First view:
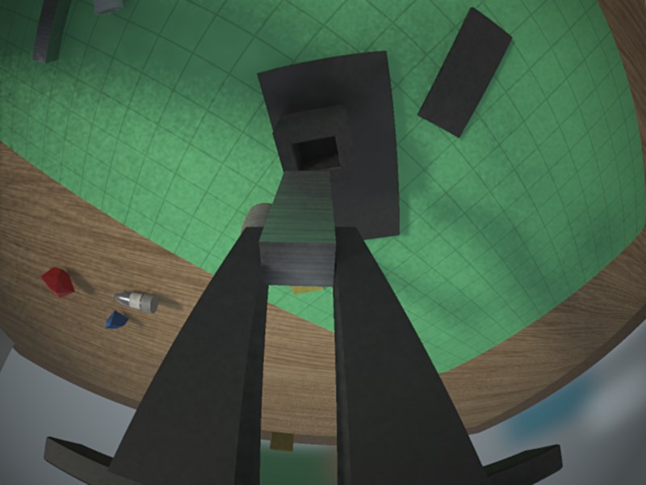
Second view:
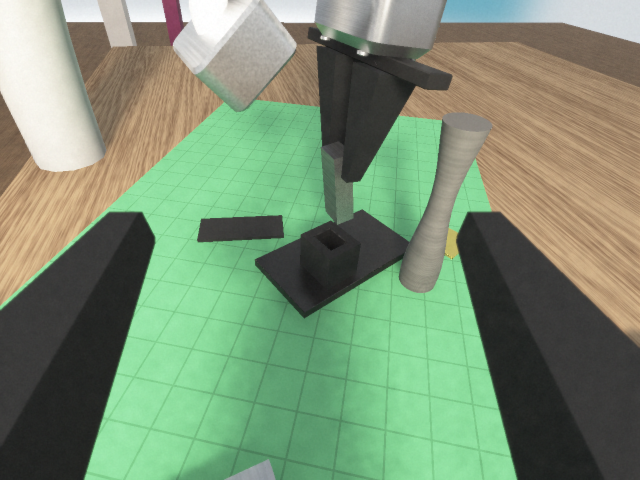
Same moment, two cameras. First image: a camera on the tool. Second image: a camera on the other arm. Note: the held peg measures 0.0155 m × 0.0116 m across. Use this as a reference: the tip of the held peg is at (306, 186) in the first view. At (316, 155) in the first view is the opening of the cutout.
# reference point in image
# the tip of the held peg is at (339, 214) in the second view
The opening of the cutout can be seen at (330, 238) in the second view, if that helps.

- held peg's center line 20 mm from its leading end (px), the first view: (303, 211)
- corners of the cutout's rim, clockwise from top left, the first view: (292, 144), (335, 136), (340, 167), (299, 173)
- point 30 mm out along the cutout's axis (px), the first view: (315, 190)
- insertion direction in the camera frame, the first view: [0.03, -0.66, 0.75]
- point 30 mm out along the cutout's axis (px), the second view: (333, 202)
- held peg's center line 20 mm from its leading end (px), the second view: (338, 188)
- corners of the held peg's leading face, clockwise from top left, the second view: (325, 211), (341, 205), (353, 218), (337, 224)
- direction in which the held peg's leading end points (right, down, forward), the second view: [0.07, 0.72, 0.69]
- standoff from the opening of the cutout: 21.6 mm
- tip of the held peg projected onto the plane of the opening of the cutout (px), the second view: (336, 240)
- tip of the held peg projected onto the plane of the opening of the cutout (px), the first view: (308, 162)
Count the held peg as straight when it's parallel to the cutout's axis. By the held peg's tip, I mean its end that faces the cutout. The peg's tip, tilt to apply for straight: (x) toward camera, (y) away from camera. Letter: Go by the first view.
x
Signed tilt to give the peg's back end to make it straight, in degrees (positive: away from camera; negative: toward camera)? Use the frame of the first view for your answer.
+7°
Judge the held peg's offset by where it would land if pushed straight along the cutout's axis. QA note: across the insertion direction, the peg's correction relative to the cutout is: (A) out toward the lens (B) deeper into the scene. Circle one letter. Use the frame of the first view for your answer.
A
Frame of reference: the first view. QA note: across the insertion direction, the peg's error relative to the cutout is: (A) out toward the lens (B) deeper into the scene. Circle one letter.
B
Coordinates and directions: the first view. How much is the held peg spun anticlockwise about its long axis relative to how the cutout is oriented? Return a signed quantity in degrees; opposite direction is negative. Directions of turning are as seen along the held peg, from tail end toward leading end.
-12
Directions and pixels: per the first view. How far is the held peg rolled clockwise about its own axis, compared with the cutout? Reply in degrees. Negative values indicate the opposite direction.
12
